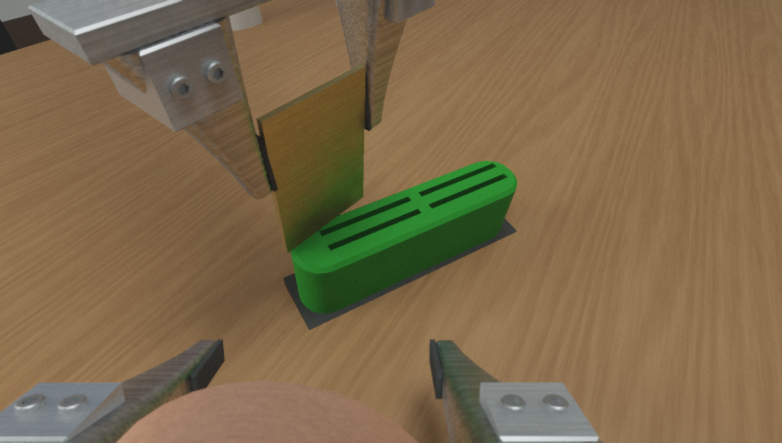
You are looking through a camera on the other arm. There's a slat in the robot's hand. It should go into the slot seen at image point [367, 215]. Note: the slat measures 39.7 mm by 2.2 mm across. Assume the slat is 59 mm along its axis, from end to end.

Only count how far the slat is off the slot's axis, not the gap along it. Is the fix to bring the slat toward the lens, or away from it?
Away from the lens, 3.1 mm.
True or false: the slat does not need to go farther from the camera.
False
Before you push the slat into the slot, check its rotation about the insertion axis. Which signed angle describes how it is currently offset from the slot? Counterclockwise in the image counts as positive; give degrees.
+18°
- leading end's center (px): [325, 222]
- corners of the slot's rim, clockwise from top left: [318, 231], [408, 196], [411, 200], [321, 236]
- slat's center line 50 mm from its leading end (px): [317, 115]
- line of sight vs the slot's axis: 41°
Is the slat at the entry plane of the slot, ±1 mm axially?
yes
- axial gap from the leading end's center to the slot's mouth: 0.2 mm
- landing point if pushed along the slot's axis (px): [325, 222]
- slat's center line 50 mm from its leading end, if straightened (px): [316, 115]
